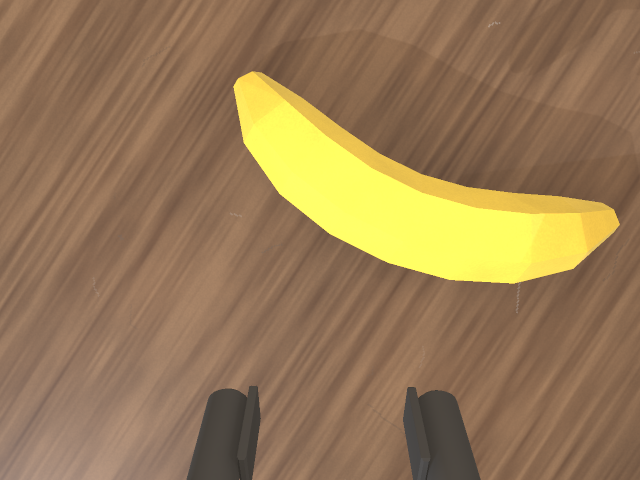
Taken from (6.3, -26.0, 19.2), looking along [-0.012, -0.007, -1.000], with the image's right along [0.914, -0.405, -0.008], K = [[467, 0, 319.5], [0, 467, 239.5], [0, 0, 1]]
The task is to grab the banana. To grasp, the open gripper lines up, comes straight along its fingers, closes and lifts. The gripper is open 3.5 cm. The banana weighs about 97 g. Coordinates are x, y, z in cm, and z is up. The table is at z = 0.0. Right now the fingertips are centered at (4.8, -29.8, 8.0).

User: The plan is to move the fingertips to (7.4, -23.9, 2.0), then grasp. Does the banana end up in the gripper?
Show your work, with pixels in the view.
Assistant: Open fingertips: (281, 169) and (377, 169)
Their height above the table: 2.0 cm
Way in: a finger hits the banana at (384, 200).
Answer: No
